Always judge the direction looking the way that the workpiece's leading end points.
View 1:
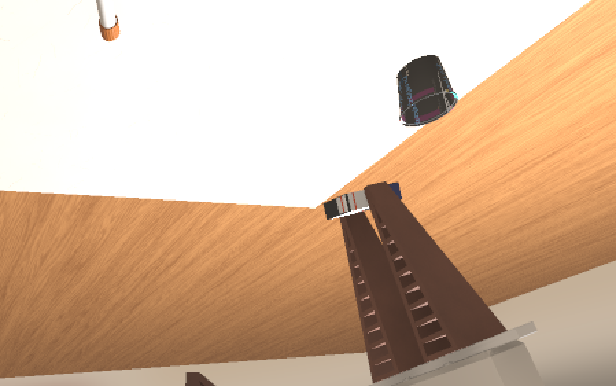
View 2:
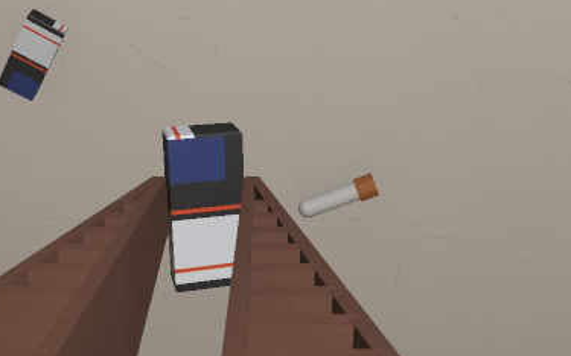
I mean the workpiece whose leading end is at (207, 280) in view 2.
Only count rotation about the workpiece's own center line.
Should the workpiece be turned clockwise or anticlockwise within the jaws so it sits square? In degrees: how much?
15.5° clockwise
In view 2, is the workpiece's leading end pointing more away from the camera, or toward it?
Away
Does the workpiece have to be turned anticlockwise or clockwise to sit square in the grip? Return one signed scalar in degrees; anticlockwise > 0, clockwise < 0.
-15.5
